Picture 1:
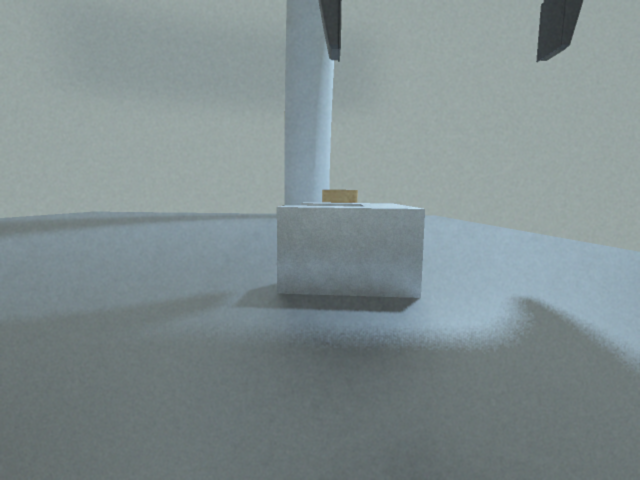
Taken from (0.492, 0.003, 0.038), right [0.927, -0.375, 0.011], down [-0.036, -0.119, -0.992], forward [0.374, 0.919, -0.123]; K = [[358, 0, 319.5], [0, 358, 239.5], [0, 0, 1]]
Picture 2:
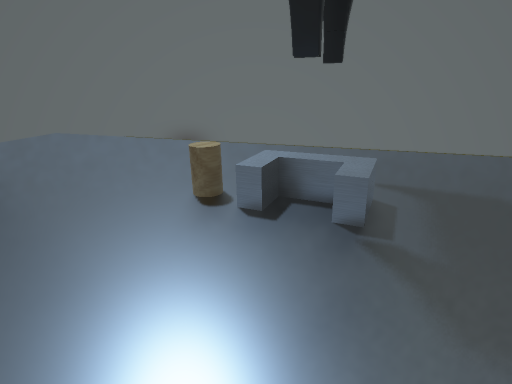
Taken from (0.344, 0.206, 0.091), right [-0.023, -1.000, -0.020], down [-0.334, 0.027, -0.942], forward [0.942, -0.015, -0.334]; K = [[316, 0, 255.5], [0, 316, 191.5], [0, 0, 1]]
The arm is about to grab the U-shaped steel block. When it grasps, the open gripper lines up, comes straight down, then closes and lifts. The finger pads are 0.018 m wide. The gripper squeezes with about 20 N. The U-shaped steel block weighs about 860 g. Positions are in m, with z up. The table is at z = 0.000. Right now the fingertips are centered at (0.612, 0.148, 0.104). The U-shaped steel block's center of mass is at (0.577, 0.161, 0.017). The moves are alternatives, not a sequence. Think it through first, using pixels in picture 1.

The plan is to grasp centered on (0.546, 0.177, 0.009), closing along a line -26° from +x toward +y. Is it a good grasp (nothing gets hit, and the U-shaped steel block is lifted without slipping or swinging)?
Open fingertips: (198, 248) and (385, 253)
Their height above the table: 0.009 m
Way in: a finger hits the U-shaped steel block at (386, 204).
Answer: No.

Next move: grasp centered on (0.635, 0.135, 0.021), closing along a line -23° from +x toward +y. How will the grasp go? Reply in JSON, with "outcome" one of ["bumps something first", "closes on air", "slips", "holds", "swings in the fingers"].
Open fingertips: (390, 231) and (589, 233)
Their height above the table: 0.021 m
Way in: a finger hits the U-shaped steel block at (392, 206).
Answer: {"outcome": "bumps something first"}

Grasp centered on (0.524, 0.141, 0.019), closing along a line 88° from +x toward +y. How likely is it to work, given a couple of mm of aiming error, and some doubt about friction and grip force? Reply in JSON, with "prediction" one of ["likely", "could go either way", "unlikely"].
Open fingertips: (245, 231) and (299, 266)
Their height above the table: 0.019 m
Way in: clear.
The fingers overlap it by 0.015 m from their tips.
They meet a corner or a slope.
That's too steep for friction to hold.
Answer: {"prediction": "unlikely"}

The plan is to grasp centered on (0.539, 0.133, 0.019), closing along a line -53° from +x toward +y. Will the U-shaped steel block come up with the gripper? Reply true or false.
Open fingertips: (218, 236) and (435, 256)
Their height above the table: 0.019 m
Way in: clear.
The fingers overlap it by 0.015 m from their tips.
They meet a corner or a slope.
That's too steep for friction to hold.
Answer: false
